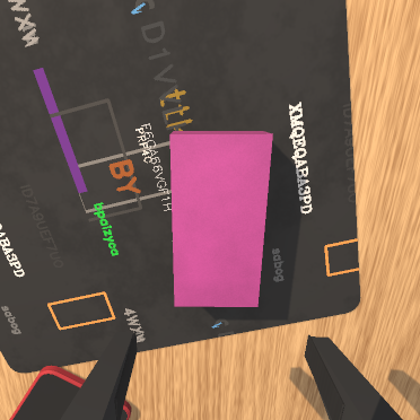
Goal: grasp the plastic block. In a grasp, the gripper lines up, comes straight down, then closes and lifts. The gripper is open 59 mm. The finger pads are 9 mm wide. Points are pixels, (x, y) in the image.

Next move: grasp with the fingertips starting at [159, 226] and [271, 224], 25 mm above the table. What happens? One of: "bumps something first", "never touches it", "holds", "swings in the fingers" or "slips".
holds
